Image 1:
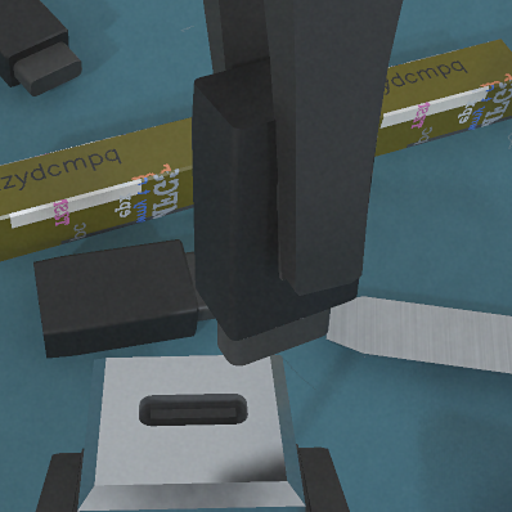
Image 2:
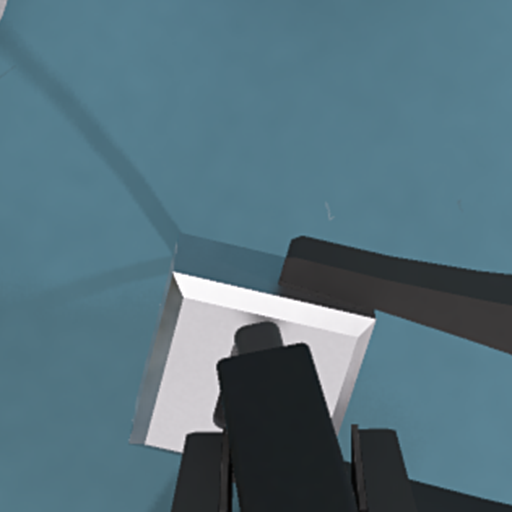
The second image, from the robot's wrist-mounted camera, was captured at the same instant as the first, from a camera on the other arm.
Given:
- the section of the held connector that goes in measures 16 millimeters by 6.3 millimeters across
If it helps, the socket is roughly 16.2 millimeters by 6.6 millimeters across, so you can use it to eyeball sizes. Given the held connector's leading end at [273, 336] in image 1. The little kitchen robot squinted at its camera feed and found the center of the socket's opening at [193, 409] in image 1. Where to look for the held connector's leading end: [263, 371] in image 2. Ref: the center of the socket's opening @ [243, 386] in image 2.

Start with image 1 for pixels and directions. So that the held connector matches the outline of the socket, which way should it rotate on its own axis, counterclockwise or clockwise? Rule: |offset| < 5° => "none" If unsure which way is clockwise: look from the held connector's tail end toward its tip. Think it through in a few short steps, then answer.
Across its tip, its midline runs from [222, 355] to [322, 319]
Matched to the socket, that would run from [216, 338] to [329, 335]
So it's rolled about 23° counterclockwise
Final answer: Clockwise
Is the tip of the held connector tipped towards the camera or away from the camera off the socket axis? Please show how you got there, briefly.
Tip at [273, 336]
10 mm back along its center line: [275, 286]
If it were straight, that would be at [275, 279]
The difference has a component of 5.9 px towards the camera
At about 4.35 px/mm, that's 5.9 / 4.35 = 1.4 mm
Its tail end leans asin(1.4 / 10) = 8° that way, so its tip points away from the camera
Final answer: Away
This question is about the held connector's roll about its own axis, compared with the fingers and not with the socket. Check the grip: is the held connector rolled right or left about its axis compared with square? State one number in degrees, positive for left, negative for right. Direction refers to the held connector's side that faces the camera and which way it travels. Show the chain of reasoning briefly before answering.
Across its tip, its midline runs from [222, 355] to [322, 319]
Square in the fingers, that would run from [220, 350] to [325, 323]
So it's rolled about 7° right
Final answer: -7
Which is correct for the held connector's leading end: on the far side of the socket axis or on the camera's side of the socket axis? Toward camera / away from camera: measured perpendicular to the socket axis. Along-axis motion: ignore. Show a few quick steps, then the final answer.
Image 1: tip at [273, 336], socket at [193, 409]
Image 2: tip at [263, 371], socket at [243, 386]
Let g be the gap along the axis, d the offset away from image 1's camera, and s the offset to the right in image 1
s ≈ 11.6 mm
In image 1 it looks 9.8 mm out along the axis: 0.72 g + 0.69 d - 0.04 s = 9.8
In image 2 it looks 2.7 mm across the axis (right is positive): -0.96 d + 0.29 s = 2.7
Solving: g = 13.6 mm, d = 0.7 mm
Final answer: Far side
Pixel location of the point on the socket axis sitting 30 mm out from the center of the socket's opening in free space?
[189, 242]
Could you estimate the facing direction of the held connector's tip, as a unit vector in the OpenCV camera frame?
[0.03, 0.78, 0.62]
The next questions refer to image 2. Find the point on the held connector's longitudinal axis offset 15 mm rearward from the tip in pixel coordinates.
[279, 440]
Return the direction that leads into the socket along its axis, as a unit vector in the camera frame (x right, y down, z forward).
[0.02, -0.34, 0.94]
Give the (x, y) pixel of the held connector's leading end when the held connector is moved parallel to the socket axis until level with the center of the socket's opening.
[263, 321]
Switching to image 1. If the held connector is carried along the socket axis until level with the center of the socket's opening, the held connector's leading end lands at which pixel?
[270, 408]
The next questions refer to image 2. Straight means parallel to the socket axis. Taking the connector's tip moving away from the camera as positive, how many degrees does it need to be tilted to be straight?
2°
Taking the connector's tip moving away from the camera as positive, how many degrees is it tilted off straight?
-2°
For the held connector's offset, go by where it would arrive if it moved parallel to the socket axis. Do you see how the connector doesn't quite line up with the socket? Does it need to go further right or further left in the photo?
It needs to go further left.
